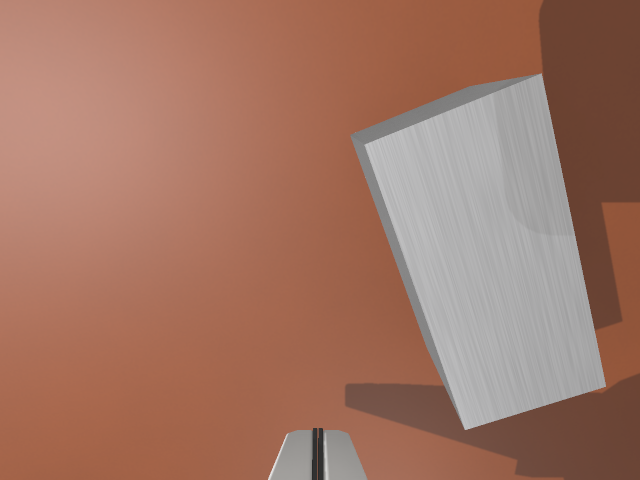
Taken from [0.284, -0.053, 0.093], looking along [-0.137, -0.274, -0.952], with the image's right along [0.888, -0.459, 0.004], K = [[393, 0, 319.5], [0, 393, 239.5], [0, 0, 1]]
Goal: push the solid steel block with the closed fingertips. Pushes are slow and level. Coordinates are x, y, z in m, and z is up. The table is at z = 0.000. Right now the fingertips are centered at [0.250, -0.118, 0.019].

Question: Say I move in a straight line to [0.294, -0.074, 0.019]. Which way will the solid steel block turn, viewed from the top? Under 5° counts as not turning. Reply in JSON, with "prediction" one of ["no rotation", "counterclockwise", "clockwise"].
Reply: {"prediction": "clockwise"}
